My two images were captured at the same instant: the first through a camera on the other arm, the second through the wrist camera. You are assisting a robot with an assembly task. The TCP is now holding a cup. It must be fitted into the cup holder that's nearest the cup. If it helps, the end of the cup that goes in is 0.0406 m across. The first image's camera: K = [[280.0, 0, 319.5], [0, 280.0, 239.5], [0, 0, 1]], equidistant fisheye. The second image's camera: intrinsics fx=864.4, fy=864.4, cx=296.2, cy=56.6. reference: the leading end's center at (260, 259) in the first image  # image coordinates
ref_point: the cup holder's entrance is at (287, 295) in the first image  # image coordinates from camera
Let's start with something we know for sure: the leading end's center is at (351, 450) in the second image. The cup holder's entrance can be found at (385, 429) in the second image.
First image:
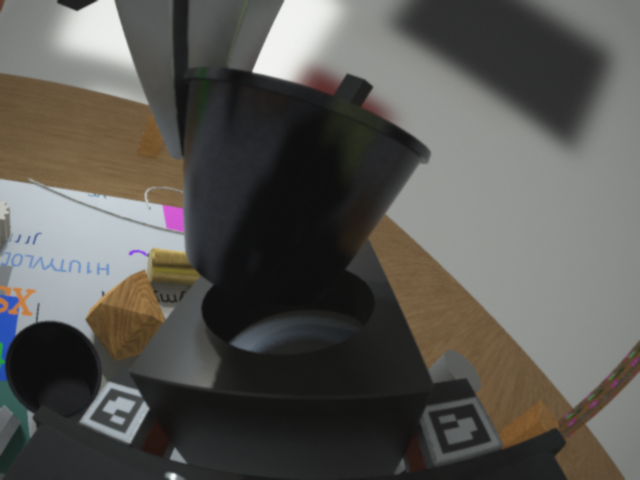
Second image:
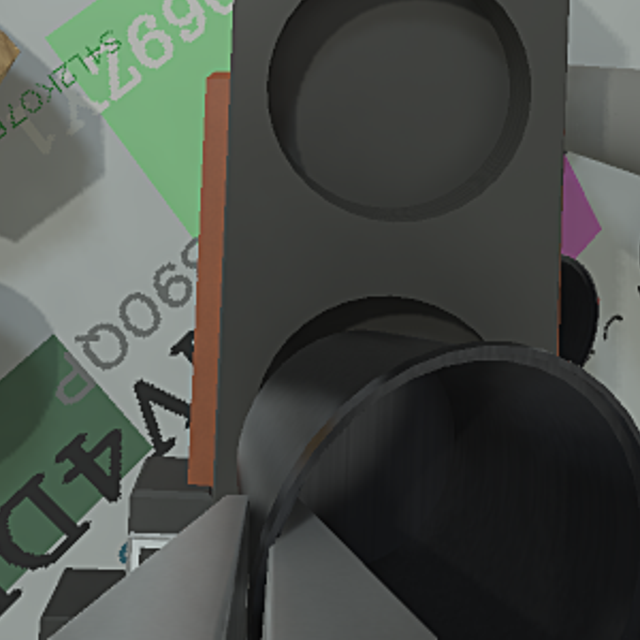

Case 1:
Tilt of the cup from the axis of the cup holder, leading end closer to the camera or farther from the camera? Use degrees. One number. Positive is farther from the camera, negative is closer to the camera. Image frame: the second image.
-4

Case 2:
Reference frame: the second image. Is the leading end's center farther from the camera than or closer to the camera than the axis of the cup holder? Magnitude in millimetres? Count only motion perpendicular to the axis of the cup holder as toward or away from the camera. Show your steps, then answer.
The second image: leading end at (351, 450), cup holder at (385, 429)
The first image: leading end at (260, 259), cup holder at (287, 295)
Let g be the gap along the axis, d the offset away from the second image's camera, and s the offset to the right in the second image
s ≈ -6.6 mm
In the second image it looks 1.9 mm out along the axis: 0.39 g + 0.92 d + 0.04 s = 1.9
In the first image it looks 10.1 mm out along the axis: 0.86 g - 0.51 d + 0.05 s = 10.1
Solving: g = 10.8 mm, d = -2.2 mm
Answer: 2.2 mm closer

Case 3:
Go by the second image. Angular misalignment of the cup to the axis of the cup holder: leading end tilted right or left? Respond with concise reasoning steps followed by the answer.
Leading end at (351, 450)
30 mm back along its center line: (438, 542)
If it were straight, that would be at (365, 548)
The difference has a component of 73.0 px right
At about 7.36 px/mm, that's 73.0 / 7.36 = 9.9 mm
Its back end leans asin(9.9 / 30) = 19° that way, so its leading end points left
Answer: Left

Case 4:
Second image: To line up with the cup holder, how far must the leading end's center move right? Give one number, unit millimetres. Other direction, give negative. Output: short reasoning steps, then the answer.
Leading end at (351, 450), cup holder at (385, 429)
Gap along the axis ≈ 10.8 mm
Pushed straight in, it lands at (347, 423)
Its miss has a component of 36.1 px left
Scale that way ≈ 5.5 px/mm
Offset = 36.1 / 5.5 = 6.6 mm
Answer: 6.6
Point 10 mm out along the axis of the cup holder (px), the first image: (285, 262)
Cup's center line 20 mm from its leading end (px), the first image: (282, 188)
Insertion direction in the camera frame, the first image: [0.00, 0.94, 0.34]
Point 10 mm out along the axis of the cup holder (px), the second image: (391, 453)
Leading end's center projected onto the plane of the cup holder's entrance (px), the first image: (263, 293)

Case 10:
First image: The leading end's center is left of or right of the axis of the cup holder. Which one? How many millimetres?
6.7 mm left

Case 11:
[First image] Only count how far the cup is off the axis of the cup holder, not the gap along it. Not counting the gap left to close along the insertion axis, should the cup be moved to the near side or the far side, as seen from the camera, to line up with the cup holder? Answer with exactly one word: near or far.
near

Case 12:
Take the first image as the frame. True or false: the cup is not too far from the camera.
False
